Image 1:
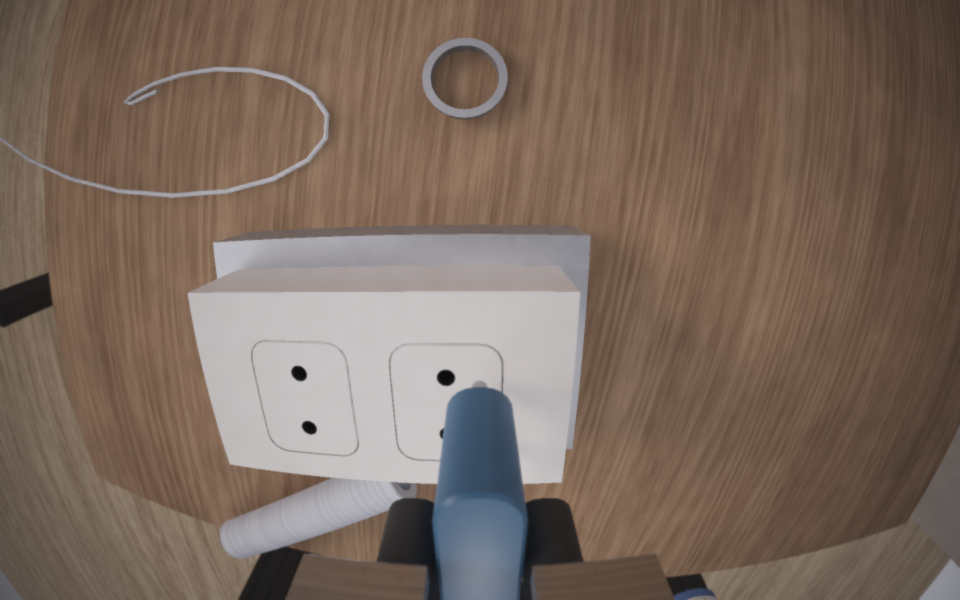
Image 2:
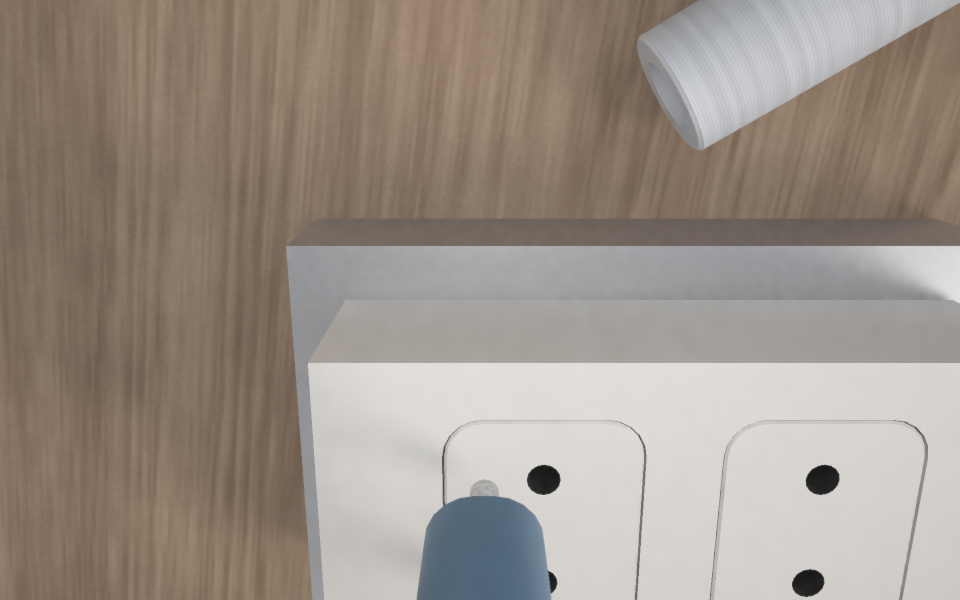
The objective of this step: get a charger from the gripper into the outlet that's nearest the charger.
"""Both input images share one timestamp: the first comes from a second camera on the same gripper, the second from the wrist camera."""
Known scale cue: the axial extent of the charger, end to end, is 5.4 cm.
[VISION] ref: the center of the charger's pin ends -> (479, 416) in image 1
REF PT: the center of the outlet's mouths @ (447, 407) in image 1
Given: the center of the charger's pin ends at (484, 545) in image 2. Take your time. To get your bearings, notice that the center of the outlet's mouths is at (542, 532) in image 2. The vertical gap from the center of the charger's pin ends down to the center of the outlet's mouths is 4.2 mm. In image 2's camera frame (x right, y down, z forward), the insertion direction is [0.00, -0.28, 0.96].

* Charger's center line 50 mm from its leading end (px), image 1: (480, 556)
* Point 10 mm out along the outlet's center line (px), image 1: (444, 425)
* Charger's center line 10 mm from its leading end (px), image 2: (484, 586)
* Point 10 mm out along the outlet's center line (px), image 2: (547, 571)
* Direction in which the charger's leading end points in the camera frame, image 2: [0.00, -0.27, 0.96]
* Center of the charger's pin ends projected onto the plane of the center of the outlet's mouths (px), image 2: (484, 529)
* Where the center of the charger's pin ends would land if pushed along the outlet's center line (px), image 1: (479, 408)
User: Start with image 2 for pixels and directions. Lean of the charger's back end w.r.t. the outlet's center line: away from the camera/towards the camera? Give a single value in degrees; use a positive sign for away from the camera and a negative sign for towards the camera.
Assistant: -0.6
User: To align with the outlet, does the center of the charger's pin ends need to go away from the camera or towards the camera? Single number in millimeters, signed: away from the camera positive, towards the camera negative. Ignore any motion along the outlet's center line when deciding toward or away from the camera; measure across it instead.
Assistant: 1.1
